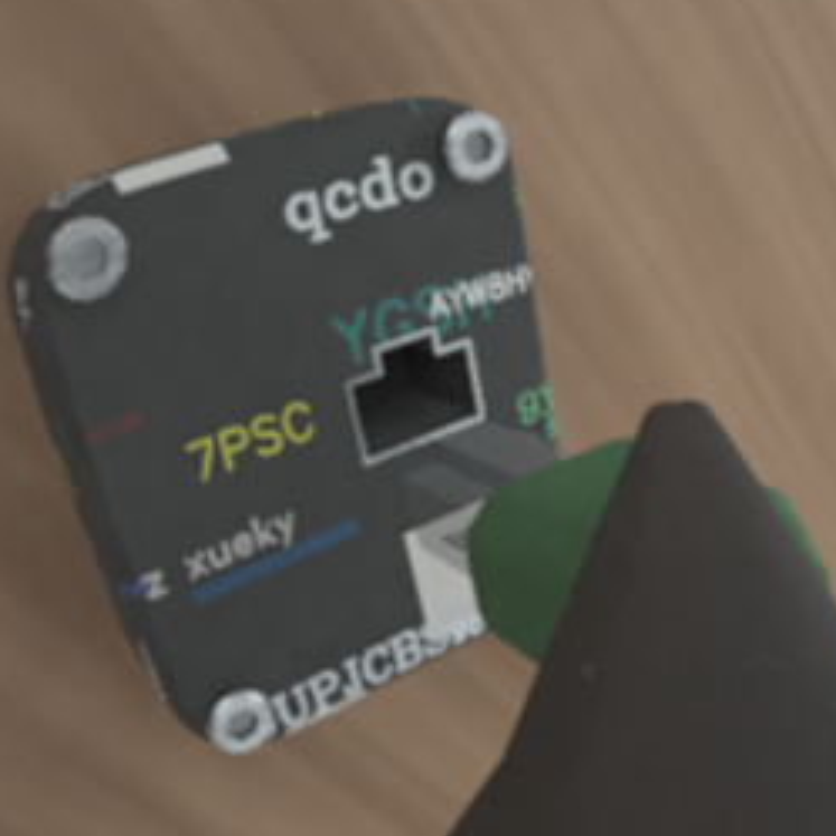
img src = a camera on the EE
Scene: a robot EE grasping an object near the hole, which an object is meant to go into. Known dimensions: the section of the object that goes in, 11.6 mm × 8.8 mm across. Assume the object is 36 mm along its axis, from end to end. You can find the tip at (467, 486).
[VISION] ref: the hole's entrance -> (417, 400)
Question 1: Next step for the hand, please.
Move the object 5.1 mm toward the top of the picture and 2.3 mm nearer to the camera. Then slide it straight in.
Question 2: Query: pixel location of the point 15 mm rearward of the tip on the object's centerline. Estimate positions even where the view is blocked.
(568, 536)
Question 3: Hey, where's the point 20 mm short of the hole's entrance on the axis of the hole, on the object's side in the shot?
(537, 449)
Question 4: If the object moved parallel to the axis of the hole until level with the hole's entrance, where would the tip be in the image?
(413, 459)
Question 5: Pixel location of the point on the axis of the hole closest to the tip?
(472, 423)
